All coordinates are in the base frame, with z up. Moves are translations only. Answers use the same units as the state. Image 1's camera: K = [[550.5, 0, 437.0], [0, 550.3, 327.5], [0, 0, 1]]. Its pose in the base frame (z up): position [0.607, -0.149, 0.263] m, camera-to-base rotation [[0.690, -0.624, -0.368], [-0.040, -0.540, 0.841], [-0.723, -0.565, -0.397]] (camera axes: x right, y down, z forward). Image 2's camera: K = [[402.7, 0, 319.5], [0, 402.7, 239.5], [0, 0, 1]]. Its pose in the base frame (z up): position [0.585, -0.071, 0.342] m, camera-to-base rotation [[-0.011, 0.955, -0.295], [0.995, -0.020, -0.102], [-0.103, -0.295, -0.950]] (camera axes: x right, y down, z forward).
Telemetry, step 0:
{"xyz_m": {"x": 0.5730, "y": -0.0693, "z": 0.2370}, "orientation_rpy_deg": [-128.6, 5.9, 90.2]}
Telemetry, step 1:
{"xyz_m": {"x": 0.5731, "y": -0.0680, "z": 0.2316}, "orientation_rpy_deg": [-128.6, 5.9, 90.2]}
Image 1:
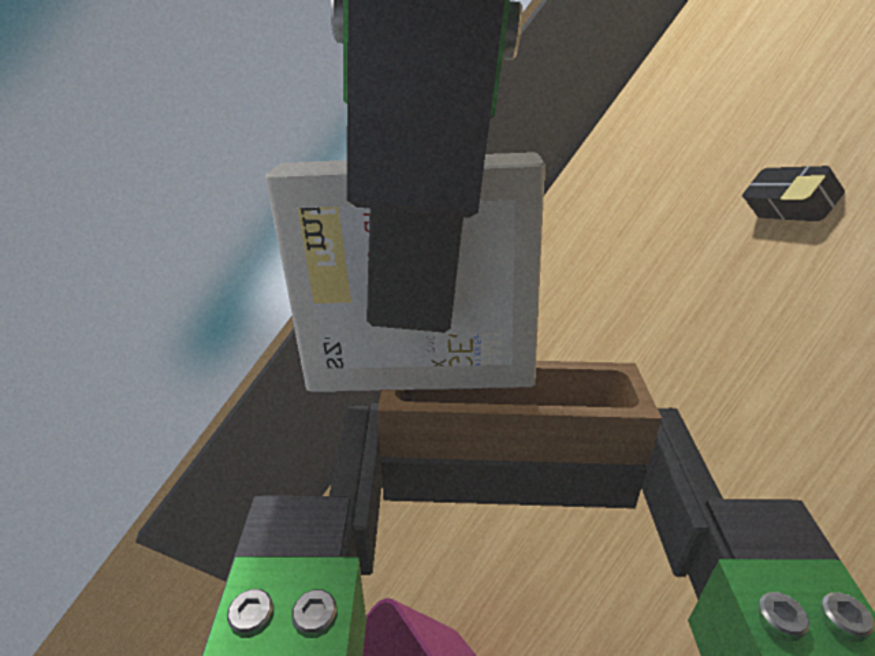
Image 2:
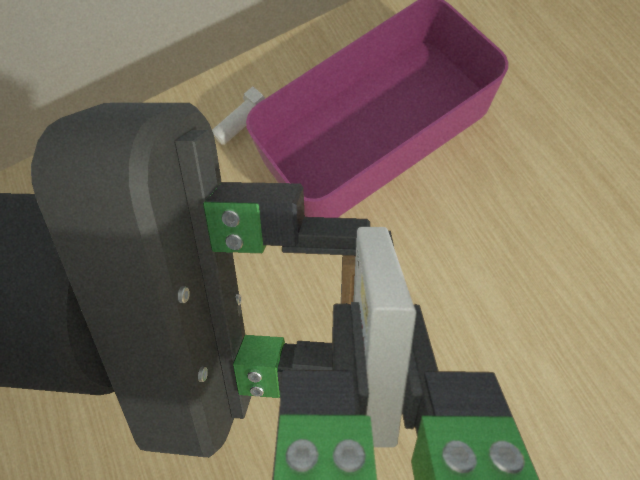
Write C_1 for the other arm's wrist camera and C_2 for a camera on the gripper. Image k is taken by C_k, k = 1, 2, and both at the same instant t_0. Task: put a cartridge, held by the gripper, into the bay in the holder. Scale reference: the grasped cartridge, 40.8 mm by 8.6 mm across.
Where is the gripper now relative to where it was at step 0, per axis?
{"x": 0.0001, "y": 0.0013, "z": -0.0054}
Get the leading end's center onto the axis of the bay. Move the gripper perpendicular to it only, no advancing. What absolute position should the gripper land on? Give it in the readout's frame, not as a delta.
{"x": 0.5849, "y": -0.0690, "z": 0.2190}
